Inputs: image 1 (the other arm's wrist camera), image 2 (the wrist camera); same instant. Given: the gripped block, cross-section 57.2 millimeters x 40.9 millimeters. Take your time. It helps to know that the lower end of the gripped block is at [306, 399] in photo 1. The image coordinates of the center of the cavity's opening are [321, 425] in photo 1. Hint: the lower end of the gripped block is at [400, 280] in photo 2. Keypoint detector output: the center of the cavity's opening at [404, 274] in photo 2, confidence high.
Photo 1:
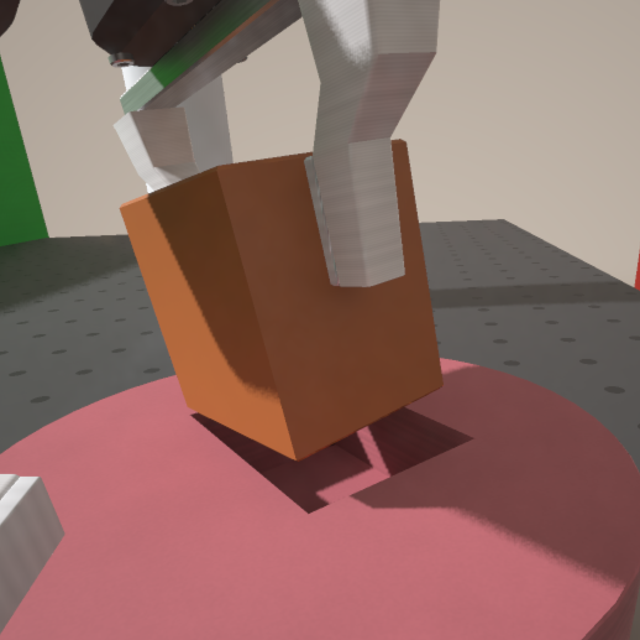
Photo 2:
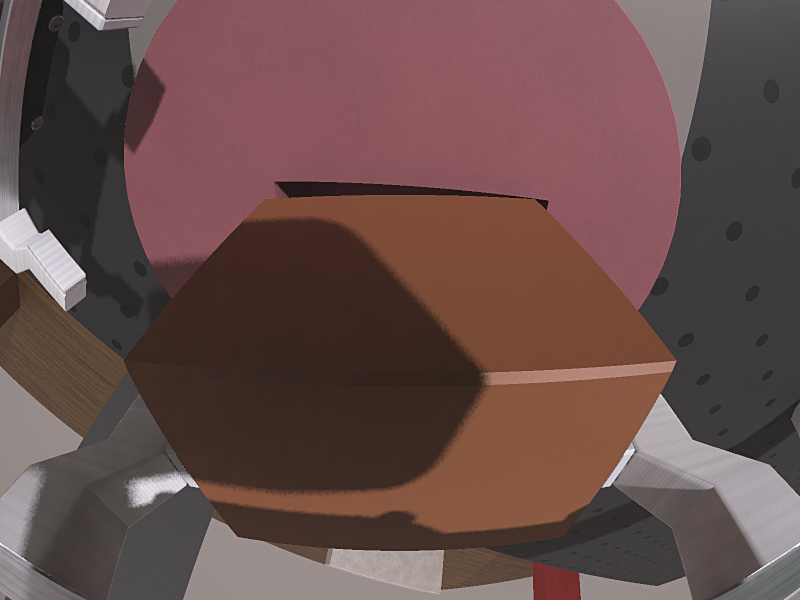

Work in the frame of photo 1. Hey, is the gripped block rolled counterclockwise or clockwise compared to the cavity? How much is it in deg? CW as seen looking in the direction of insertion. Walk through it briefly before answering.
Across its leading end, its midline runs from [236, 430] to [365, 373]
Matched to the cavity, that would run from [235, 430] to [367, 373]
So it's rolled about 2° counterclockwise
Answer: 2 degrees counterclockwise

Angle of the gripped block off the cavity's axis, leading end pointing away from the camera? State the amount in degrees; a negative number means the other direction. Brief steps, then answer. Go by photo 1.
If it were straight, the gripped block would be seen about 68° from end-on
It's seen about 71° from end-on
Its back end leans 71 - 68 = 3° away from the camera, so its leading end points towards the camera
Answer: -3

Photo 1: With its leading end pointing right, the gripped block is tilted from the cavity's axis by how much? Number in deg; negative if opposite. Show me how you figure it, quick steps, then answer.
Leading end at [306, 399]
50 mm back along its center line: [252, 190]
If it were straight, that would be at [284, 185]
The difference has a component of 32.8 px left
At about 4.66 px/mm, that's 32.8 / 4.66 = 7.0 mm
Its back end leans asin(7.0 / 50) = 8° that way, so its leading end points right
Answer: 8

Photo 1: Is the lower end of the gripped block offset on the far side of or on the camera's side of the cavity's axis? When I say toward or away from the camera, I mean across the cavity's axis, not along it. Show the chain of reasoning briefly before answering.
Photo 1: leading end at [306, 399], cavity at [321, 425]
Photo 2: leading end at [400, 280], cavity at [404, 274]
Let g be the gap along the axis, d the offset away from photo 1's camera, and s the offset to the right in photo 1
s ≈ -3.4 mm
In photo 1 it looks 6.9 mm out along the axis: 0.9 g + 0.43 d + 0.01 s = 6.9
In photo 2 it looks -0.8 mm across the axis (right is positive): 0.92 d - 0.39 s = -0.8
Solving: g = 8.8 mm, d = -2.3 mm
Answer: camera's side

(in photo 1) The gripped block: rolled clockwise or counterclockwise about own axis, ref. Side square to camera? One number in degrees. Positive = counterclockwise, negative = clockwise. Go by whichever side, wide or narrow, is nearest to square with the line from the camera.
28

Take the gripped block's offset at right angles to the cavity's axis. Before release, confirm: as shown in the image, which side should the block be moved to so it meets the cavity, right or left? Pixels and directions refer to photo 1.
Right

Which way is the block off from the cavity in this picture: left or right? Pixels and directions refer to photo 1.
left
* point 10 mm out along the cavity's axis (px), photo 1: [318, 390]
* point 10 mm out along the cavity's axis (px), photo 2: [400, 298]
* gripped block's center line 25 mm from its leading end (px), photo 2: [400, 351]
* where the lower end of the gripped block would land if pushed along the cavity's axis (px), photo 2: [404, 260]
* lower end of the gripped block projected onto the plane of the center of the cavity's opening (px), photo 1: [309, 430]
